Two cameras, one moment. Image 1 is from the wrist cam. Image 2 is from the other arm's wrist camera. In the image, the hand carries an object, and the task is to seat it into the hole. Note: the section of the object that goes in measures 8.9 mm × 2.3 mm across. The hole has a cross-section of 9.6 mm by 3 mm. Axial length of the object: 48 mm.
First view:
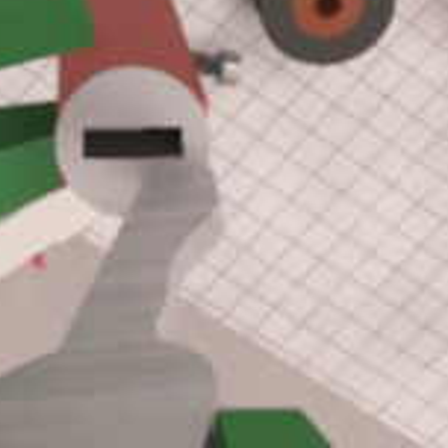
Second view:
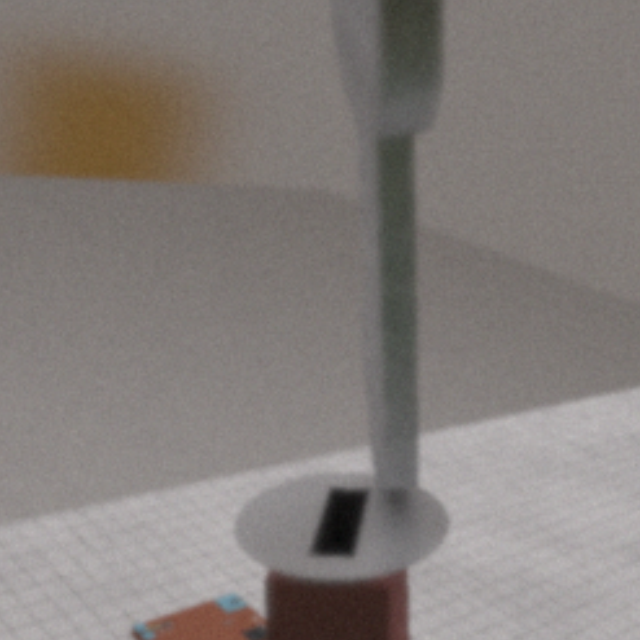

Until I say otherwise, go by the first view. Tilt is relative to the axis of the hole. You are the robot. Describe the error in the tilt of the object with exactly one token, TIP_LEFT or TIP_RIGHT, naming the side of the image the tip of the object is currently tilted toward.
TIP_RIGHT

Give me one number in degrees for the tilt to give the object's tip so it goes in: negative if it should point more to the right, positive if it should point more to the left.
+18°

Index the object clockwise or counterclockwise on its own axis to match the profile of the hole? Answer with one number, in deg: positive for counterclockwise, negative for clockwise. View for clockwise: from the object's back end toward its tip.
-16

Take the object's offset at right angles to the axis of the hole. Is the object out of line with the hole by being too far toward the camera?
No

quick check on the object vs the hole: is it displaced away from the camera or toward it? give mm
away from the camera, 4 mm
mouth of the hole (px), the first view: (133, 142)
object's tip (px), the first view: (196, 175)
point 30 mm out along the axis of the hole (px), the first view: (161, 324)
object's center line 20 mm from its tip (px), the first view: (147, 291)
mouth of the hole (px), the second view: (341, 520)
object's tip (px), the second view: (390, 475)
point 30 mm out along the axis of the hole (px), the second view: (326, 88)
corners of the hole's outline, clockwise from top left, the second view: (329, 487), (370, 489), (354, 558), (308, 556)
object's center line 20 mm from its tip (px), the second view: (384, 243)
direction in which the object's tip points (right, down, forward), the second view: [0.05, 0.90, 0.42]
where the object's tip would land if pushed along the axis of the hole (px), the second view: (391, 483)
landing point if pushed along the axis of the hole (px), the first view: (195, 172)

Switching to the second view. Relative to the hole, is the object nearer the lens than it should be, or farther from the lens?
Farther
